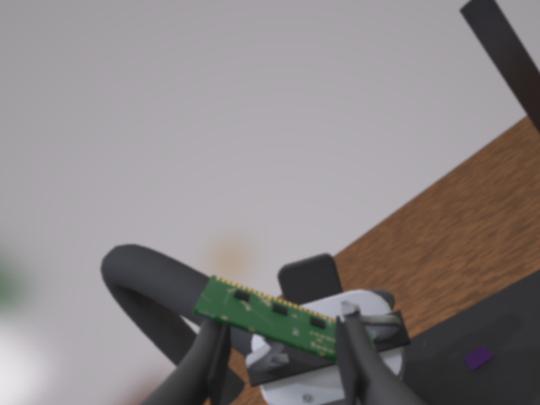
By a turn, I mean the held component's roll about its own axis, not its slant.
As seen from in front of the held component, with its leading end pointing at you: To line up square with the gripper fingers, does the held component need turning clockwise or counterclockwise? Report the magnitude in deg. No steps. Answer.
clockwise, 21°
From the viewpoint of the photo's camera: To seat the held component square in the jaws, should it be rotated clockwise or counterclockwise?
counterclockwise
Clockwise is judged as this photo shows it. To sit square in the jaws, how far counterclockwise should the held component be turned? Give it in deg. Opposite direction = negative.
21
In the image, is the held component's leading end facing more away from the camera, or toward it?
away
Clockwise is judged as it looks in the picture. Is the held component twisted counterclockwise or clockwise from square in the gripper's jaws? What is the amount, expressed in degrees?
clockwise, 21°
